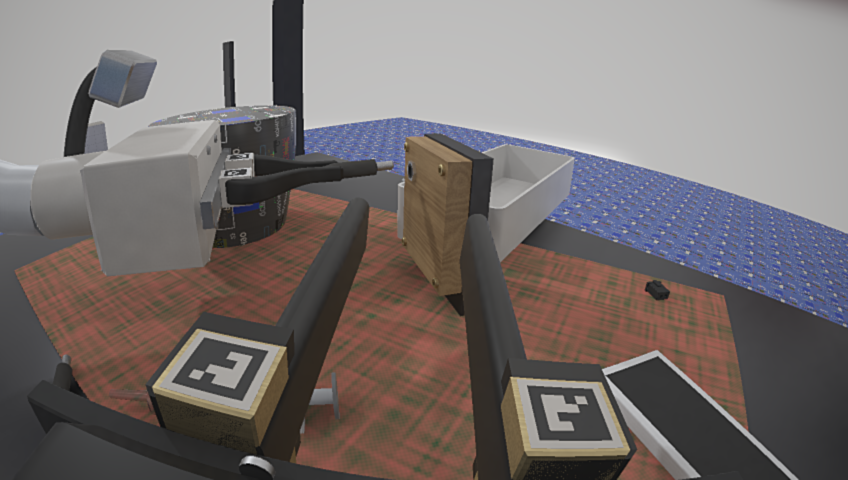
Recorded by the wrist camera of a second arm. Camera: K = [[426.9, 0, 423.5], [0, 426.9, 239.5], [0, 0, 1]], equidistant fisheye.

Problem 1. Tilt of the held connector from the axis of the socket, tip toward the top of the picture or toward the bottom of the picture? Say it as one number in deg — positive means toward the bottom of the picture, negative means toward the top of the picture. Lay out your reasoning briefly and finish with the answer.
Tip at [393, 165]
20 mm back along its center line: [360, 168]
If it were straight, that would be at [360, 167]
The difference has a component of 1.5 px toward the bottom of the picture
At about 1.69 px/mm, that's 1.5 / 1.69 = 0.9 mm
Its rear end leans asin(0.9 / 20) = 3° that way, so its tip points toward the top of the picture
So: -3
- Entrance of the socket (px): [410, 170]
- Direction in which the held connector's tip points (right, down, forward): [0.95, -0.14, 0.27]
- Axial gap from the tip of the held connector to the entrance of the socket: 11.0 mm
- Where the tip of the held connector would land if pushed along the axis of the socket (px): [410, 164]
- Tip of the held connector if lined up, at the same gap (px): [392, 172]
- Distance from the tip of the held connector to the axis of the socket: 4.4 mm
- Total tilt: 4 degrees
